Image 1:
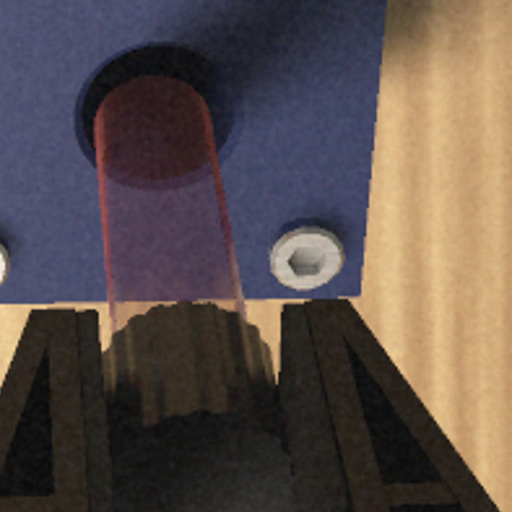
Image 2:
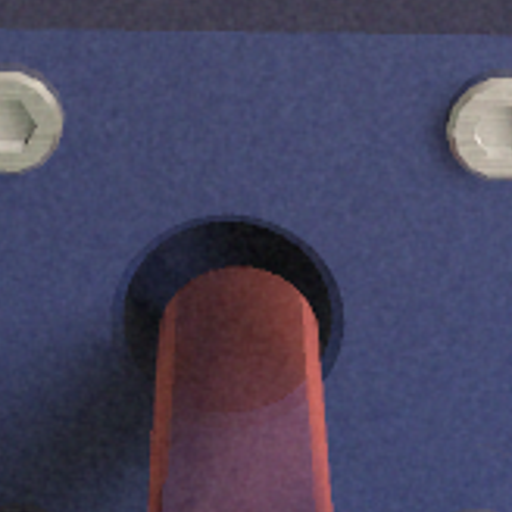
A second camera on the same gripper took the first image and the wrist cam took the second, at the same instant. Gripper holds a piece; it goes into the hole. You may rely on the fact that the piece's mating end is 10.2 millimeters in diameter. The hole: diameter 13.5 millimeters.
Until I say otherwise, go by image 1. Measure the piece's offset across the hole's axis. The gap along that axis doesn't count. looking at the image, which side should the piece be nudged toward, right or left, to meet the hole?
right
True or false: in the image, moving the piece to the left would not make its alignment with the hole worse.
False
